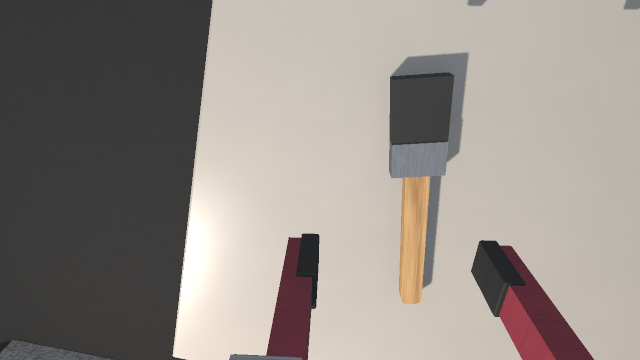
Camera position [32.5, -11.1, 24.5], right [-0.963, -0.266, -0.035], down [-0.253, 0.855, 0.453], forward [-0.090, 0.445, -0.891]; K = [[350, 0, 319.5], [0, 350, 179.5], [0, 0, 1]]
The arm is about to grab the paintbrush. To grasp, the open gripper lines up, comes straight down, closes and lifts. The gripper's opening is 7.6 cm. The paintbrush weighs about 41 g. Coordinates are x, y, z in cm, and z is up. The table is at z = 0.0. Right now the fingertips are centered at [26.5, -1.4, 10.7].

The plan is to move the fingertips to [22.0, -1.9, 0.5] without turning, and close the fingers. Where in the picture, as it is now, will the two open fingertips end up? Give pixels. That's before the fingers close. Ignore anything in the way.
[382, 173] and [484, 177]

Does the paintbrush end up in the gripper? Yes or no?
Yes
